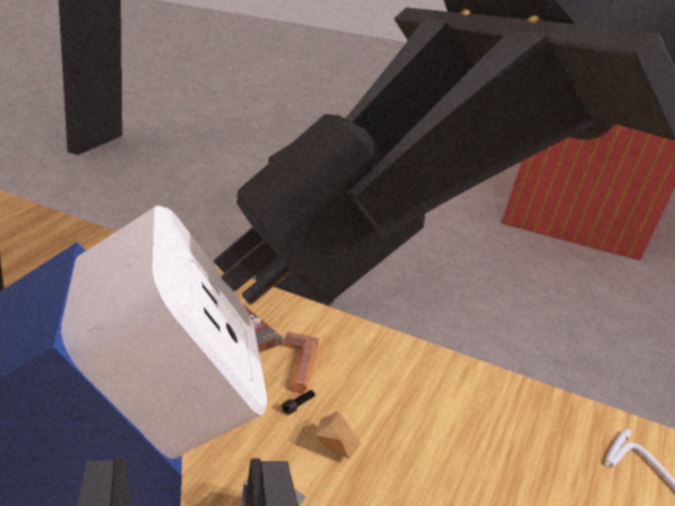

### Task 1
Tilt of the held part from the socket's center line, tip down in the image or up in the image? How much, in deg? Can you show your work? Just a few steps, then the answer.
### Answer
Tip at (233, 287)
30 mm back along its center line: (311, 222)
If it were straight, that would be at (321, 237)
The difference has a component of 18.2 px up in the image
At about 3.41 px/mm, that's 18.2 / 3.41 = 5.3 mm
Its back end leans asin(5.3 / 30) = 10° that way, so its tip points down in the image
Final answer: 10° down

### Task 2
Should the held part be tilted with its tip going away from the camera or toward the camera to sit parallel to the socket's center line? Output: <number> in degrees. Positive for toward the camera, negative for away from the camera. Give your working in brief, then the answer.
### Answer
If it were straight, the held part would be seen about 77° from end-on
It's seen about 83° from end-on
Its back end leans 83 - 77 = 6° away from the camera, so its tip points toward the camera
Final answer: -6

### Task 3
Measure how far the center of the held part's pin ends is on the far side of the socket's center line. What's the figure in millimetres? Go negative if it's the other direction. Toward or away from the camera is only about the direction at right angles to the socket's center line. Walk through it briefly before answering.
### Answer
Tip at (233, 287), socket at (220, 319)
Gap along the axis ≈ 3.8 mm
Pushed straight in, it lands at (223, 293)
Its miss has a component of 14.9 px away from the camera
Scale that way ≈ 0.85 px/mm
Offset = 14.9 / 0.85 = 17.5 mm
Final answer: 17.5

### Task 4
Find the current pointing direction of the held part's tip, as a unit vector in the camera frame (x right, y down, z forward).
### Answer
[-0.75, 0.63, 0.20]

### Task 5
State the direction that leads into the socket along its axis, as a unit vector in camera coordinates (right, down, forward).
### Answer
[-0.83, 0.47, 0.30]

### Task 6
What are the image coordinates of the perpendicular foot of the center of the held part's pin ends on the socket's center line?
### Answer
(232, 312)
